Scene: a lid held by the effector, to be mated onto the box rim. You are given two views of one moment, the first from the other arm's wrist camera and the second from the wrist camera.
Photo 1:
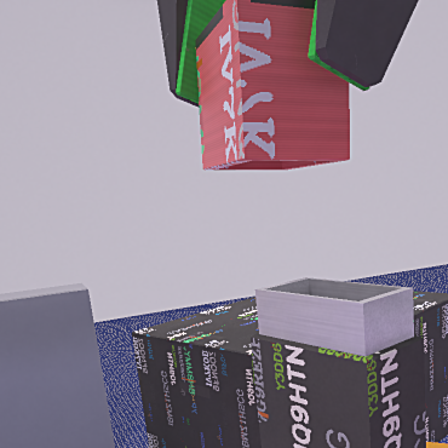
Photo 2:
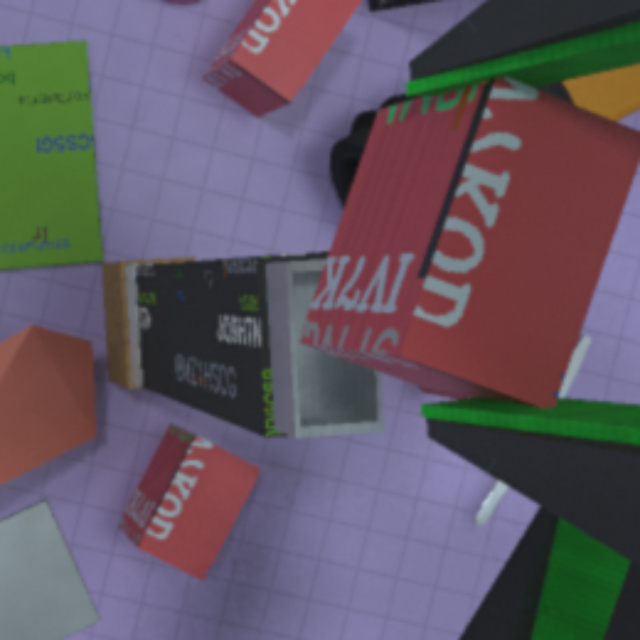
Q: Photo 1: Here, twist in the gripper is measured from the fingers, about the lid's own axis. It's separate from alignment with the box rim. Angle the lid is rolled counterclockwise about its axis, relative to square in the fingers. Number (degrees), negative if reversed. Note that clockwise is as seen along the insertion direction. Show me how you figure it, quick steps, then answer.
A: Across its leading end, its midline runs from (220, 165) to (314, 165)
Square in the fingers, that would run from (229, 164) to (304, 166)
So it's rolled about 23° clockwise
Final answer: -23

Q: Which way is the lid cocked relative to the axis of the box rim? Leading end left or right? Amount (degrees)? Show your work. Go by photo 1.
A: Leading end at (269, 165)
20 mm back along its center line: (265, 67)
If it were straight, that would be at (260, 67)
The difference has a component of 4.3 px right
At about 4.76 px/mm, that's 4.3 / 4.76 = 0.9 mm
Its rear end leans asin(0.9 / 20) = 3° that way, so its leading end points left
Final answer: left, 3°

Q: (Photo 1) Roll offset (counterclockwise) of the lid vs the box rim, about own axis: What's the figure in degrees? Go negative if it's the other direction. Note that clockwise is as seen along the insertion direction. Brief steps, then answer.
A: Across its leading end, its midline runs from (220, 165) to (314, 165)
Matched to the box rim, that would run from (229, 164) to (304, 166)
So it's rolled about 23° clockwise
Final answer: -23

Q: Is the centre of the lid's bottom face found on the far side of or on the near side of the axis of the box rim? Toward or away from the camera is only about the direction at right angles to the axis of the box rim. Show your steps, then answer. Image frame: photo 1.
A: Photo 1: leading end at (269, 165), box rim at (330, 288)
Photo 2: leading end at (401, 250), box rim at (335, 347)
Let g be the gap along the axis, d the offset away from photo 1's camera, and s the offset to the right in photo 1
s ≈ -11.2 mm
In photo 1 it looks 27.6 mm out along the axis: 0.98 g + 0.19 d + 0.01 s = 27.6
In photo 2 it looks -15.6 mm across the axis (down is positive): -0.84 d + 0.54 s = -15.6
Solving: g = 26.1 mm, d = 11.4 mm
Final answer: far side

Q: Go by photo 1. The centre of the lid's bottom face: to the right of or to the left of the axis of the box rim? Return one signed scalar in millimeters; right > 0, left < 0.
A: -11.2

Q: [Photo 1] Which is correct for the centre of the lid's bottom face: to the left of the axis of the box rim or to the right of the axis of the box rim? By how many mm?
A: left, 11.2 mm

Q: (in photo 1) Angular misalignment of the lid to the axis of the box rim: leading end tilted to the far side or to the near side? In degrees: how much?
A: near side, 2°
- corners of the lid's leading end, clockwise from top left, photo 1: (202, 170), (244, 159), (350, 160), (287, 170)
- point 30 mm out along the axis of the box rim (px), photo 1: (321, 139)
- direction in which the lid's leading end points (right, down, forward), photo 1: [0.02, 0.98, 0.22]
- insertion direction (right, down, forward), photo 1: [0.07, 0.97, 0.25]
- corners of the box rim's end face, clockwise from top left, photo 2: (286, 261), (375, 256), (384, 431), (295, 438)
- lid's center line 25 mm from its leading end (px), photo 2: (506, 245)
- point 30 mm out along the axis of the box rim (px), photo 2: (420, 359)
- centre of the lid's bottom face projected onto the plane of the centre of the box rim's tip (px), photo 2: (330, 255)
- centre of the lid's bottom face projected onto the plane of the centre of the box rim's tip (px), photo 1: (279, 283)

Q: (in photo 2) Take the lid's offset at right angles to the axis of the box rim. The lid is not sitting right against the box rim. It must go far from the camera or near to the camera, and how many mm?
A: Far from the camera, by 1.8 mm.
